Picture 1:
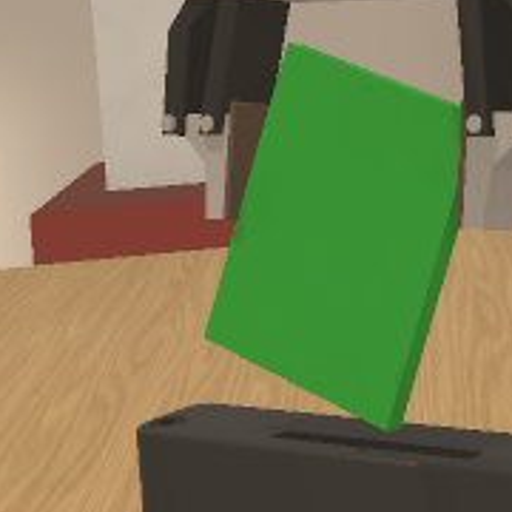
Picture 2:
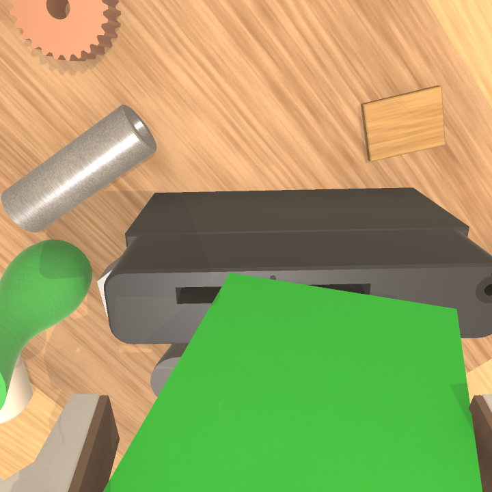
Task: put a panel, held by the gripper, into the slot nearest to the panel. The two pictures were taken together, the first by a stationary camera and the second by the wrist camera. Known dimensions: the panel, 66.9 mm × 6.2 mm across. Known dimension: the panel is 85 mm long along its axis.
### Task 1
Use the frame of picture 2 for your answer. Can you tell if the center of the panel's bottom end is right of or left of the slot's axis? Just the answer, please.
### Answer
right
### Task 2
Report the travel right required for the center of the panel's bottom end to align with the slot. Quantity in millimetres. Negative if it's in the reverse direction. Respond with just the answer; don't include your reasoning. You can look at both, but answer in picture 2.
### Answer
-19.1
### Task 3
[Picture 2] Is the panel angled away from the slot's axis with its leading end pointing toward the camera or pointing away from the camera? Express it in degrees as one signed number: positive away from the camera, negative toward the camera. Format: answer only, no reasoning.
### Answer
-6
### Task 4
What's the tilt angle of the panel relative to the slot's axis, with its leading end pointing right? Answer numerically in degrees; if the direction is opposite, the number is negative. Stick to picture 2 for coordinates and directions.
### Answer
19
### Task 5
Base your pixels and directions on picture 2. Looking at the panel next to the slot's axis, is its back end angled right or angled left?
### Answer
left
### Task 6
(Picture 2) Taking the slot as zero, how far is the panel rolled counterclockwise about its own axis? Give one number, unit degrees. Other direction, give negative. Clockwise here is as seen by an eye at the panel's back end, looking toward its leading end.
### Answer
-1
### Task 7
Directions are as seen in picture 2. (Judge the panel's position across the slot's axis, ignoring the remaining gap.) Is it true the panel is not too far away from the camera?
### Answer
Yes
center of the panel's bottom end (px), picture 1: (299, 382)
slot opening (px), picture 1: (374, 444)
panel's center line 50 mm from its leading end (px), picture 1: (350, 204)
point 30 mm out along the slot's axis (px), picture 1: (366, 333)
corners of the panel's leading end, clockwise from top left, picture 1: (203, 338), (219, 336), (400, 429), (385, 431)
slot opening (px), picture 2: (272, 293)
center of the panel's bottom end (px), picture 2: (334, 297)
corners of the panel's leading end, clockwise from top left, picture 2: (230, 272), (456, 308), (451, 325), (230, 287)
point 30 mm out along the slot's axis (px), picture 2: (279, 343)
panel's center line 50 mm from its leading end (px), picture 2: (303, 439)
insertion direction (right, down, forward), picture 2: [0.00, -0.37, 0.93]
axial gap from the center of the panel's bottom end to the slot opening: 17.7 mm
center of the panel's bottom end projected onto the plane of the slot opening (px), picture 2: (325, 272)
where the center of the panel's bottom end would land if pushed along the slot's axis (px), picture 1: (304, 447)
